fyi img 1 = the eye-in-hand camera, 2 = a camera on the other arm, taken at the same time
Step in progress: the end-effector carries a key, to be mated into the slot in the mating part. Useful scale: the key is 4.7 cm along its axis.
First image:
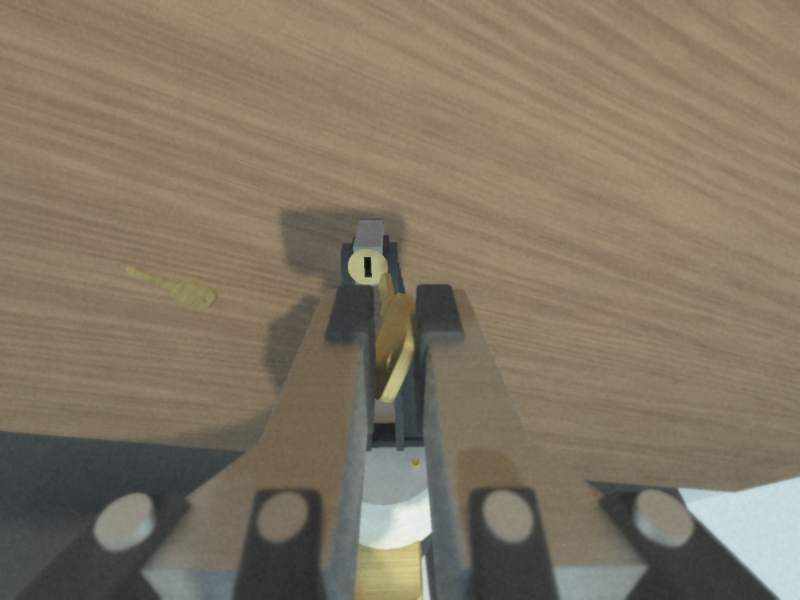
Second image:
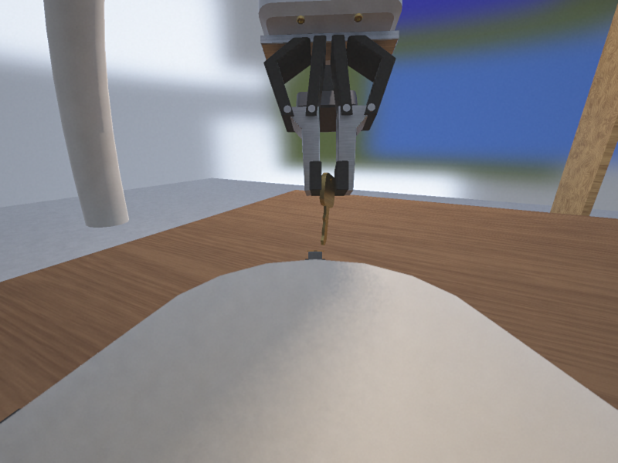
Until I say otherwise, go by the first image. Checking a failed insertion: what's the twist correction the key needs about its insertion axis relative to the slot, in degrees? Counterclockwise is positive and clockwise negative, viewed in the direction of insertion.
20°
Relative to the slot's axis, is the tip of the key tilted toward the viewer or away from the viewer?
Away
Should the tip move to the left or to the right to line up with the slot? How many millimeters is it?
Left, 5 mm
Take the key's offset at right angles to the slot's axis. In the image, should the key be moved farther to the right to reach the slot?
No
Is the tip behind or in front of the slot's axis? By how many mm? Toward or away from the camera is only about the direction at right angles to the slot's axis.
Behind, 1 mm
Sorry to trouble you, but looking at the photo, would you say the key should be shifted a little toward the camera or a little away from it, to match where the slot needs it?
toward
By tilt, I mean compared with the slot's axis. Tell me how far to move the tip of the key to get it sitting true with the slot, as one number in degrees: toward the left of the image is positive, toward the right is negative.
-5°
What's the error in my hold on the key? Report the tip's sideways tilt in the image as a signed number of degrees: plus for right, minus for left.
-5°
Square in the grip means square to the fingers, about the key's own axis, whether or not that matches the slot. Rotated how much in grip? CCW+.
-20°
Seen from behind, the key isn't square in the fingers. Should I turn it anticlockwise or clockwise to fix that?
anticlockwise
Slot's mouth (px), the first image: (367, 267)
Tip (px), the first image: (383, 278)
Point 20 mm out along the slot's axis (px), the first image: (363, 298)
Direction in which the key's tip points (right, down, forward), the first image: [-0.10, -0.48, 0.87]
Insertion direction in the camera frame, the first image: [-0.01, -0.51, 0.86]
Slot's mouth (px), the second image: (315, 250)
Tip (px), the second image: (322, 245)
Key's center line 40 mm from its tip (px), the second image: (328, 184)
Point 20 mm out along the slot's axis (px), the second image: (315, 221)
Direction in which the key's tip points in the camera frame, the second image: [-0.10, 1.00, -0.03]
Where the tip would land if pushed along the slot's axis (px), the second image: (322, 251)
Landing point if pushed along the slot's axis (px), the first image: (383, 272)
